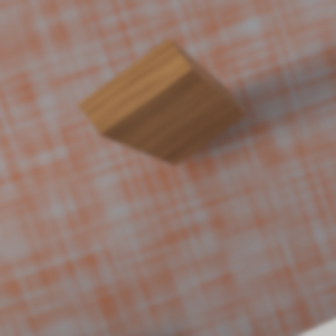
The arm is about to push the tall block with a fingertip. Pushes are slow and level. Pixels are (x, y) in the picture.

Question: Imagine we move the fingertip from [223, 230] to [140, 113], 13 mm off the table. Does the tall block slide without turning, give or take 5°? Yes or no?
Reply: No
